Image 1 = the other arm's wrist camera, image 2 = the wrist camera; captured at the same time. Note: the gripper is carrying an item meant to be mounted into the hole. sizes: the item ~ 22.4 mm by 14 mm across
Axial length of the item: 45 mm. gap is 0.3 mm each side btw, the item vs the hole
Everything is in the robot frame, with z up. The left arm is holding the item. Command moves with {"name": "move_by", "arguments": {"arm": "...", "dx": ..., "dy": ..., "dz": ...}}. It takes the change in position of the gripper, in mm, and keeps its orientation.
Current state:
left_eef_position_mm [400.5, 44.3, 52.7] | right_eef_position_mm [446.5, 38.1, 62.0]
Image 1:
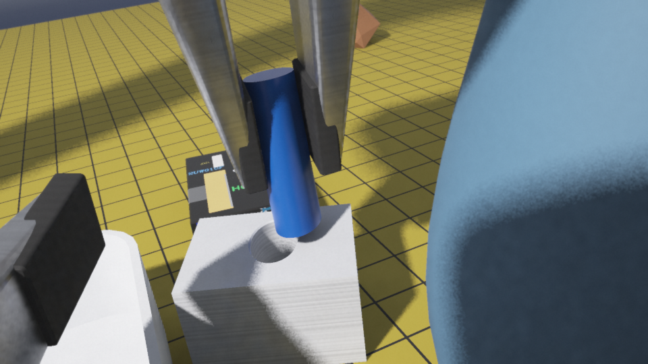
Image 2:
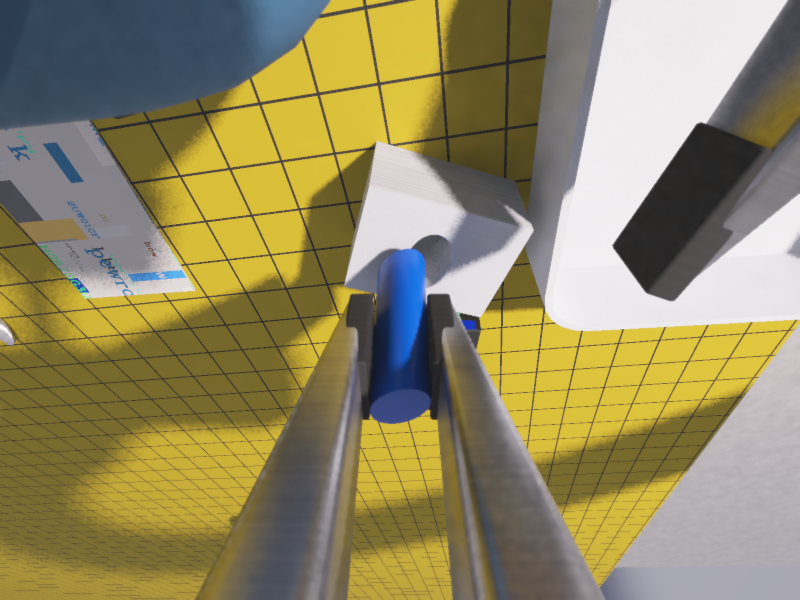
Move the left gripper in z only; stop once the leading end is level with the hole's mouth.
{"name": "move_by", "arguments": {"arm": "left", "dx": 0.0, "dy": 0.0, "dz": -3.8}}
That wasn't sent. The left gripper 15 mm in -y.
{"name": "move_by", "arguments": {"arm": "left", "dx": 0.0, "dy": -15.0, "dz": 0.0}}
